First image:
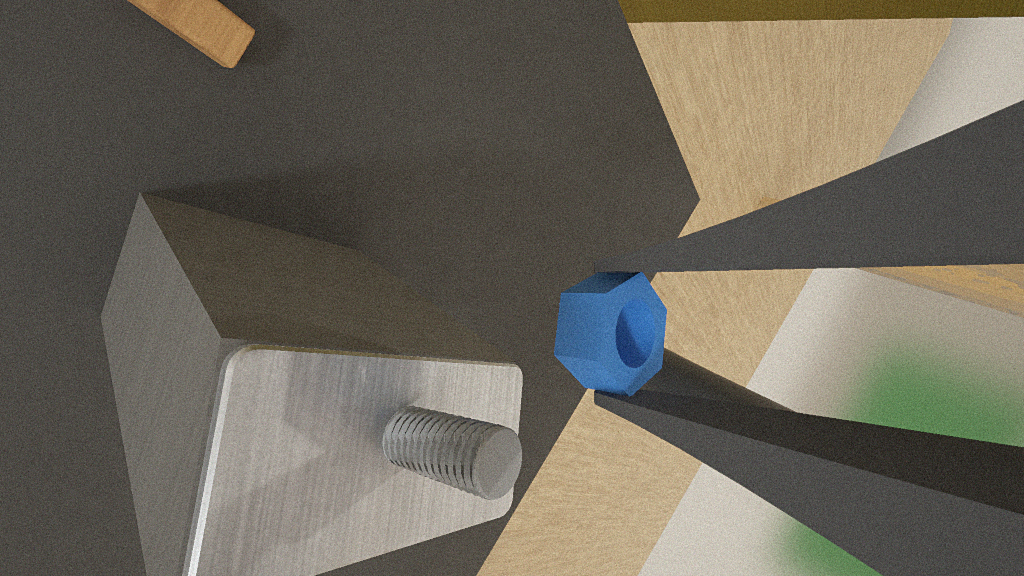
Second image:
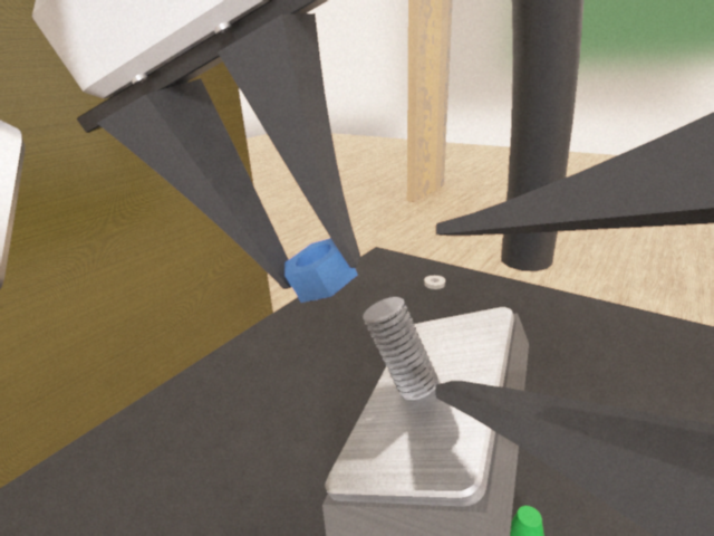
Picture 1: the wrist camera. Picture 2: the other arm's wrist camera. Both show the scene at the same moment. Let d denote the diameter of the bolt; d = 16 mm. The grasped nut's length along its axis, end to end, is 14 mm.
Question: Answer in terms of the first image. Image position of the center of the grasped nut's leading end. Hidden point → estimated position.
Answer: (590, 329)

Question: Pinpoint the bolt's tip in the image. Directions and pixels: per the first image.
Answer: (501, 463)

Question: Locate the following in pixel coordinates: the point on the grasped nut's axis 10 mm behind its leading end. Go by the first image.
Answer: (623, 332)

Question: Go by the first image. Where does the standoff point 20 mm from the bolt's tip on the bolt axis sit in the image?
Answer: (580, 486)

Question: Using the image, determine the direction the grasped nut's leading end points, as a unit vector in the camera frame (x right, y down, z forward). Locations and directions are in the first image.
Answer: [-0.66, 0.00, 0.75]

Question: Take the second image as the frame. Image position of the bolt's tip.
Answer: (382, 308)

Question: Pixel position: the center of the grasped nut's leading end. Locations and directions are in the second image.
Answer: (327, 281)

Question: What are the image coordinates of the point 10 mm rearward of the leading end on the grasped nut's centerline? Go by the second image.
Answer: (317, 262)

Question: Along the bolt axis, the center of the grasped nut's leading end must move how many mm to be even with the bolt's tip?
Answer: 7 mm

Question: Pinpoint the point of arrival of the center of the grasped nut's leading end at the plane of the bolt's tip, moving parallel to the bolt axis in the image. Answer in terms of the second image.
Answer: (335, 296)

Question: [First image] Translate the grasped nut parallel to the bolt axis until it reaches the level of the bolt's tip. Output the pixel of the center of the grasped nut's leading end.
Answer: (566, 328)

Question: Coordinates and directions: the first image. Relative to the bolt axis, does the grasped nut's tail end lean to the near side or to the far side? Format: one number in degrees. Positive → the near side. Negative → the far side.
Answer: +8

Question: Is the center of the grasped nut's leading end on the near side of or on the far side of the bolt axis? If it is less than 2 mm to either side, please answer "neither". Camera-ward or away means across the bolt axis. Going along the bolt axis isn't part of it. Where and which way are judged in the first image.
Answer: Far side

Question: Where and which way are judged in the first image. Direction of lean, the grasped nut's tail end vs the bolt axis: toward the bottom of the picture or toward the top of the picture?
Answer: Down

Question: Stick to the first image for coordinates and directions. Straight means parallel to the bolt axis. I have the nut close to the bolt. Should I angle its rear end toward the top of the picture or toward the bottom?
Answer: Top

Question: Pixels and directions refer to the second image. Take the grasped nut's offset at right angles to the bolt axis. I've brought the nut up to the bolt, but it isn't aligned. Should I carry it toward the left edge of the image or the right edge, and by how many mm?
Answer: The right edge, 14 mm

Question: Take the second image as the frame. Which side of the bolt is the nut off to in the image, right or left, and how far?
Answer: Left, 14 mm
